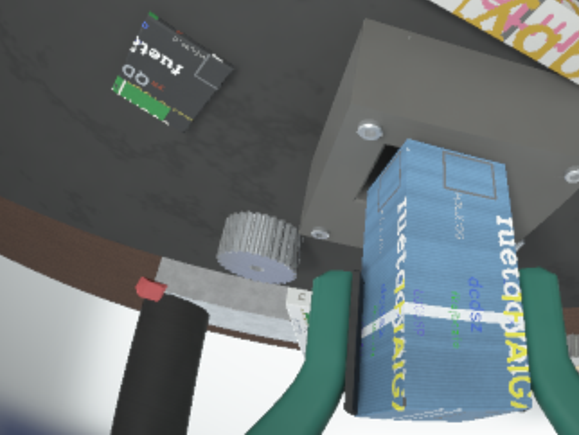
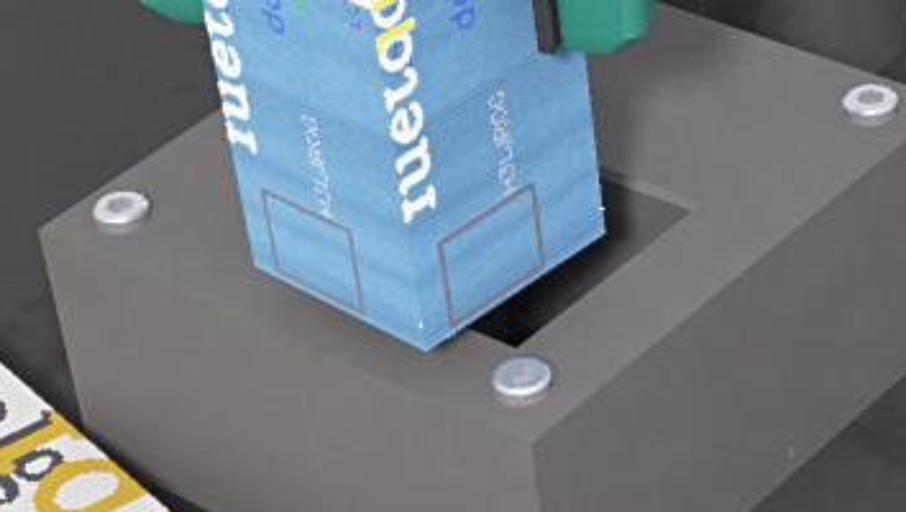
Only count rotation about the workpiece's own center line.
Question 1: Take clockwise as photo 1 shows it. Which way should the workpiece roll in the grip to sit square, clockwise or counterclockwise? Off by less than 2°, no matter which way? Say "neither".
counterclockwise
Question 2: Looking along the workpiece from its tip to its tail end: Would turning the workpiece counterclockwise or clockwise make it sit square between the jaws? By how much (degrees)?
clockwise, 26.3°
